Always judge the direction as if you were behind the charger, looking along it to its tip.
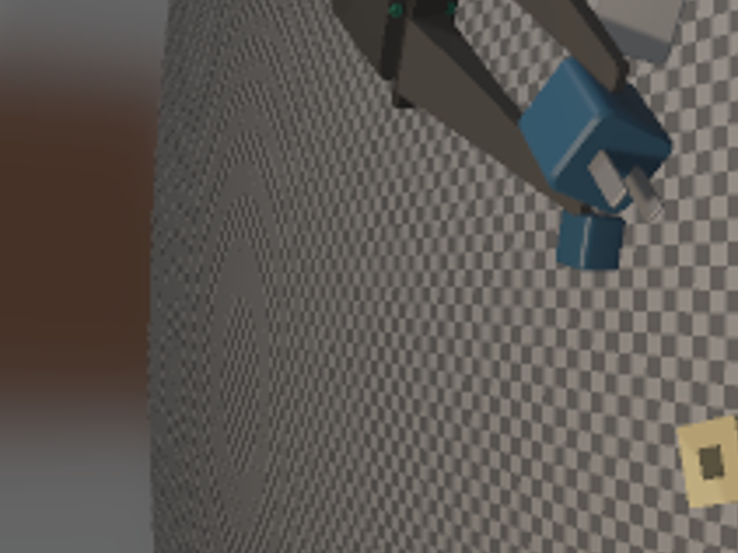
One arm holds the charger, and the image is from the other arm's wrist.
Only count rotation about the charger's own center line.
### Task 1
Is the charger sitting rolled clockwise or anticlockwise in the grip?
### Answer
Anticlockwise
